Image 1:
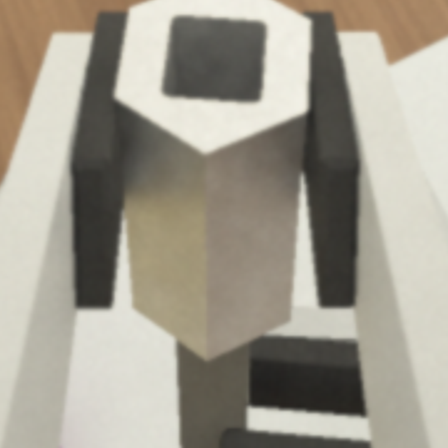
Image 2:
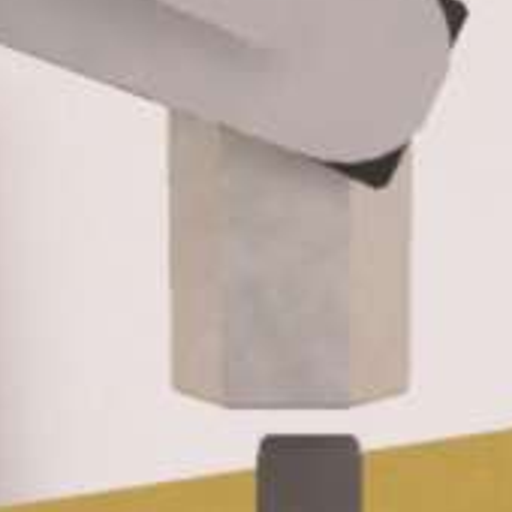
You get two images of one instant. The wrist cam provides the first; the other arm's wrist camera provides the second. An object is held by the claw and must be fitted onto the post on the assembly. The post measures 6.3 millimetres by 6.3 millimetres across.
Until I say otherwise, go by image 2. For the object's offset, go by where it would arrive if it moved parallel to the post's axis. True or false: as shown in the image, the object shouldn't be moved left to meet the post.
True
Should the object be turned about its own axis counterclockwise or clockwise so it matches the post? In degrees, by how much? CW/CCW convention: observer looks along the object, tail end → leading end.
Counterclockwise, 1.8°
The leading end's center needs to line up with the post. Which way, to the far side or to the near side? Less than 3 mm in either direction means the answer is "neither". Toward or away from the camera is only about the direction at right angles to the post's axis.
neither
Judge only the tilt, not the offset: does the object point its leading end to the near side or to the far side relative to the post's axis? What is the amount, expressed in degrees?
0.0°
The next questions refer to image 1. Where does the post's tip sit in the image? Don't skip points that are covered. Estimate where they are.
(214, 277)
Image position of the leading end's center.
(215, 272)
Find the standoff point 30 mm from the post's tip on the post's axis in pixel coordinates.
(214, 61)
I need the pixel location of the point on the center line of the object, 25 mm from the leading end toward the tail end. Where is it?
(215, 92)
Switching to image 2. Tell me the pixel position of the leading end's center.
(290, 392)
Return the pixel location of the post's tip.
(309, 441)
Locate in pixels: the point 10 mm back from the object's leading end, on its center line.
(289, 227)
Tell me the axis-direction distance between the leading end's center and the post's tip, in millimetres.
3 mm
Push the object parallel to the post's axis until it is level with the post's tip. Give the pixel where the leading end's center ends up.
(290, 441)
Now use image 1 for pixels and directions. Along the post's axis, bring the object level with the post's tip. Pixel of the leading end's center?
(215, 291)
